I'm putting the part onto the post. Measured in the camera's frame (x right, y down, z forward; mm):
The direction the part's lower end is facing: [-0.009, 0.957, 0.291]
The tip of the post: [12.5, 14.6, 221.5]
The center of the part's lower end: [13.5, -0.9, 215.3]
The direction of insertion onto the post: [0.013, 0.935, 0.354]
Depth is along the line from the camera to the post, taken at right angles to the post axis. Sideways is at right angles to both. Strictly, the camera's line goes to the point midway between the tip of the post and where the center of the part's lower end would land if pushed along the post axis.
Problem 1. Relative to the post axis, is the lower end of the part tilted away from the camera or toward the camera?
toward
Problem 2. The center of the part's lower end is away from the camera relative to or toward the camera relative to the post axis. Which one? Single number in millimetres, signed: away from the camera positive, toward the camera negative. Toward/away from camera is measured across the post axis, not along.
0
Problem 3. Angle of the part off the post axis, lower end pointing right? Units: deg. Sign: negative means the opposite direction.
-1
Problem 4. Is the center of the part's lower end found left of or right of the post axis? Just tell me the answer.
right
